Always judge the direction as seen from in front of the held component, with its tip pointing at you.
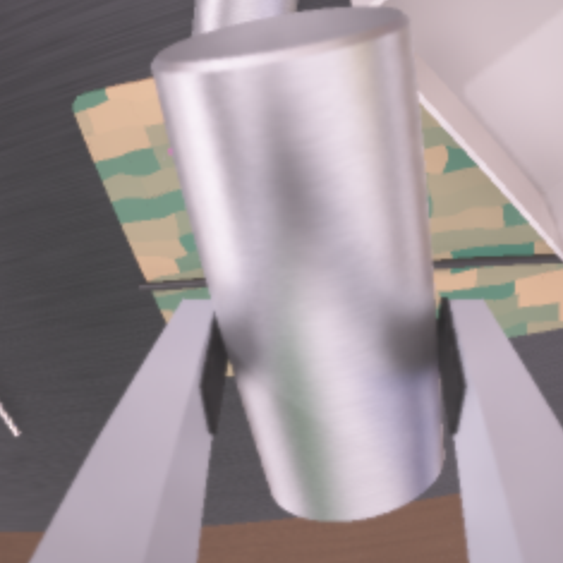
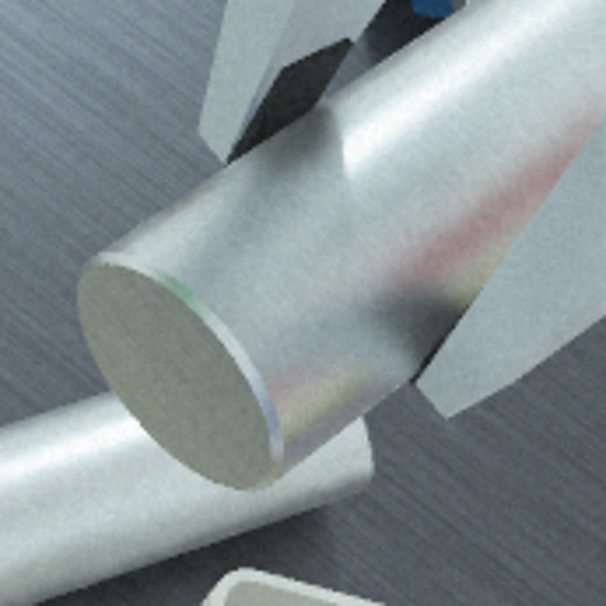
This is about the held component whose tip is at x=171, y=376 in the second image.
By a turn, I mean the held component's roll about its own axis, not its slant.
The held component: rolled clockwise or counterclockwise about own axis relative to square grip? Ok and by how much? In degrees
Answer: Clockwise, 11 deg
